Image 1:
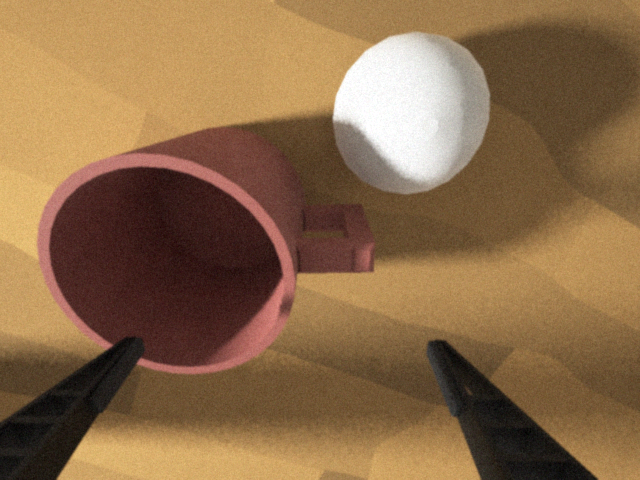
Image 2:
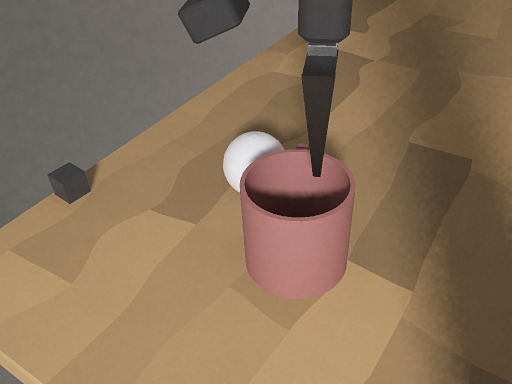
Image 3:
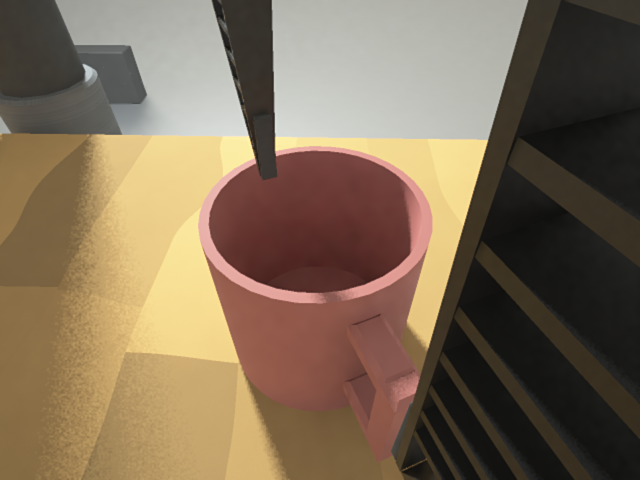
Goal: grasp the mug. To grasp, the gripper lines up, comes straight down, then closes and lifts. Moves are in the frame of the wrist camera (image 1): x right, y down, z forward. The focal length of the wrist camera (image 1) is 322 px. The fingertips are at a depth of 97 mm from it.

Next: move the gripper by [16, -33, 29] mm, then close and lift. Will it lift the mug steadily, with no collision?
Yes.
